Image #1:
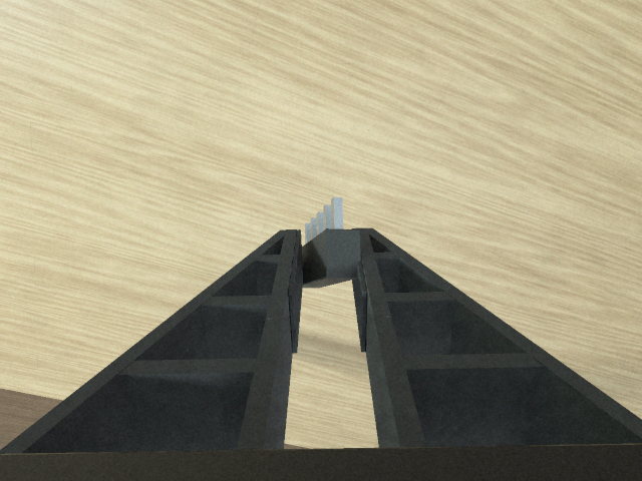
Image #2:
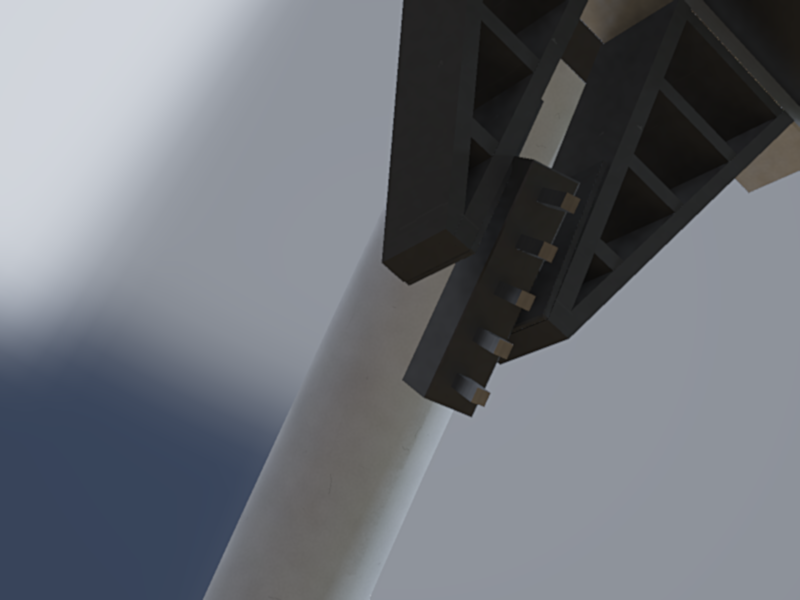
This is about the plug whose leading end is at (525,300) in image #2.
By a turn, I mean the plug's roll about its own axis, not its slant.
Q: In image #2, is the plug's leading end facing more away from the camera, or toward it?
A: Toward
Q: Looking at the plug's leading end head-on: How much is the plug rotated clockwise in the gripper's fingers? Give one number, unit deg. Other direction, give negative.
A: -16
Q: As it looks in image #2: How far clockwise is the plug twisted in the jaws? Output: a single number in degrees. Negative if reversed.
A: -16
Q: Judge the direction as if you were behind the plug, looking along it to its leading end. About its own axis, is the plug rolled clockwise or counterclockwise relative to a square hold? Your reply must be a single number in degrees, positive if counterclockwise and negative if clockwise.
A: -16
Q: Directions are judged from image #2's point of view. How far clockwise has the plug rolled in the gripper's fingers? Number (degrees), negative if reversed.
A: -16
